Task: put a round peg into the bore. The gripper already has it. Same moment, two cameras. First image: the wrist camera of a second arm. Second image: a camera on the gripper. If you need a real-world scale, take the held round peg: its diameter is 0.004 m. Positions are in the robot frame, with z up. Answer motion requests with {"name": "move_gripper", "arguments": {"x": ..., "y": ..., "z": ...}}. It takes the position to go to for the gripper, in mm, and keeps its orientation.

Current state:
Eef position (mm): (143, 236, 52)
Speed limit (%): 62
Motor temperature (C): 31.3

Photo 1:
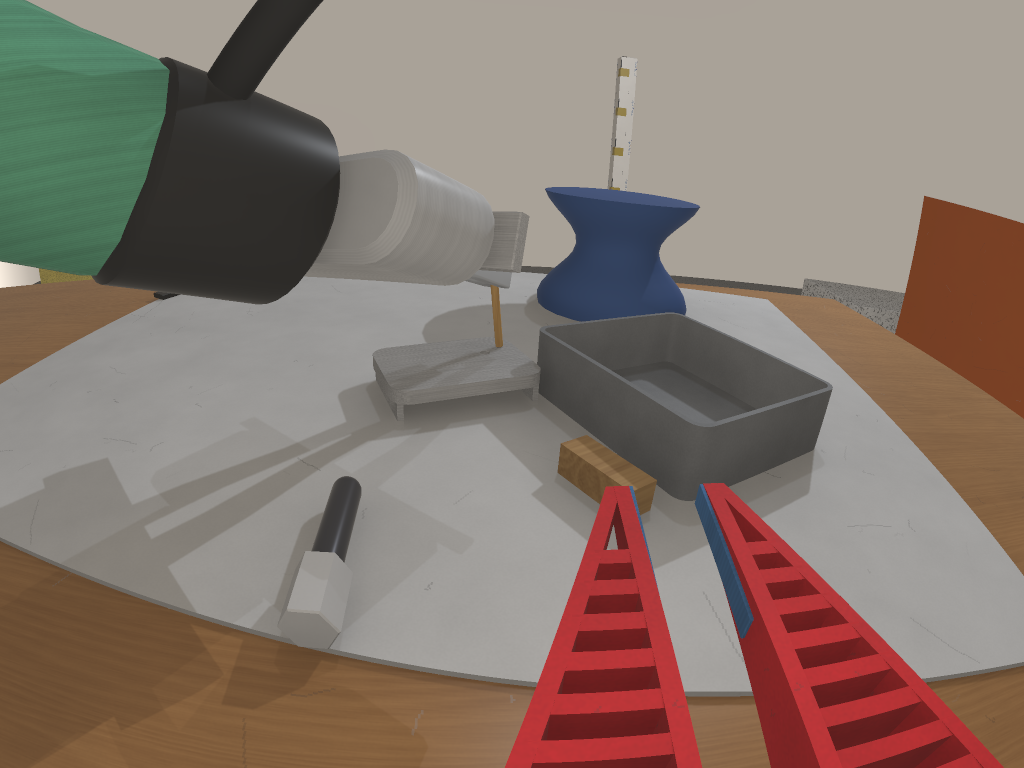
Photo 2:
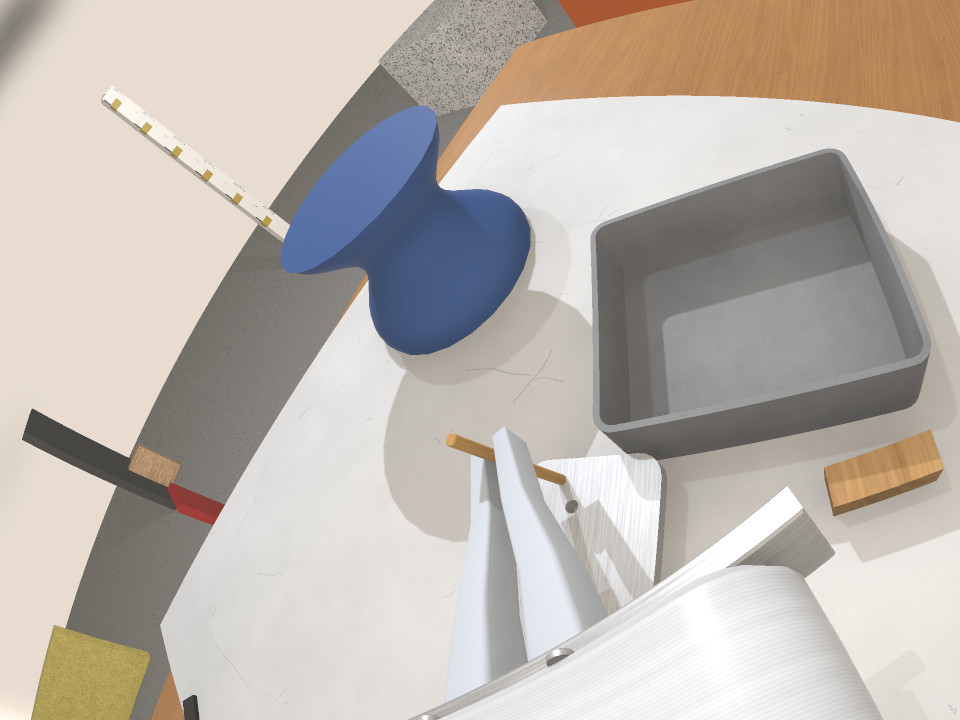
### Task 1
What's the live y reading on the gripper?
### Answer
236 mm
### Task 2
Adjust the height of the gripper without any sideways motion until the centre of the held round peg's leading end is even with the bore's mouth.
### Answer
{"name": "move_gripper", "arguments": {"x": 143, "y": 236, "z": 52}}
